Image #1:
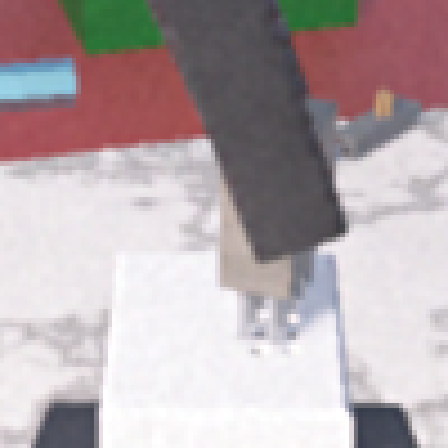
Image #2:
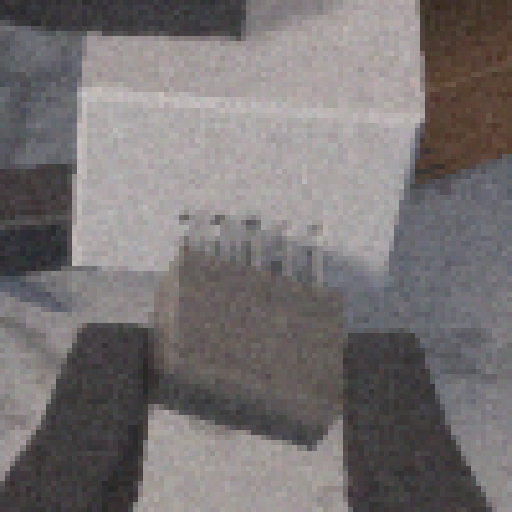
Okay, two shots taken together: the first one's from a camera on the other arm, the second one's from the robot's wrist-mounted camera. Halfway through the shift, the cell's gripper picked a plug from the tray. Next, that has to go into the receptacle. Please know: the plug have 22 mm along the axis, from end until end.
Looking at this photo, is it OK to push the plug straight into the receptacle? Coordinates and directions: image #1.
No. Roll the plug 17.4 degrees counterclockwise, as seen from its tail end. Then push it straight in.
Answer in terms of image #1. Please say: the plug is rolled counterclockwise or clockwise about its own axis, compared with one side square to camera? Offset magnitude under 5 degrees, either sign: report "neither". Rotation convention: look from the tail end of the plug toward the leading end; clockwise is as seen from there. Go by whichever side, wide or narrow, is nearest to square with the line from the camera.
Clockwise
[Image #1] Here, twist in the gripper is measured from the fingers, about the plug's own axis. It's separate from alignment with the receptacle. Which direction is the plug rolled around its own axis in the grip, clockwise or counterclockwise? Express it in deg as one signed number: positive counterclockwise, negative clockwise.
-21.8
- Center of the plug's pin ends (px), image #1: (275, 308)
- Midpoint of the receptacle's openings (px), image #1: (275, 318)
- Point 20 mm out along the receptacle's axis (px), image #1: (278, 159)
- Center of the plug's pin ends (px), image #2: (251, 244)
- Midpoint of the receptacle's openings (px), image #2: (251, 236)
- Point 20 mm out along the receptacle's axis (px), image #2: (247, 378)
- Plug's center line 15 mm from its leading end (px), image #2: (247, 351)
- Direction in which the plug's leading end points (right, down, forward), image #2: [0.06, -0.70, 0.71]
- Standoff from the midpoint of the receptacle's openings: 1.2 mm
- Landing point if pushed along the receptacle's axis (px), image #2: (251, 236)
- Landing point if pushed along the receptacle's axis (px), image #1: (275, 318)
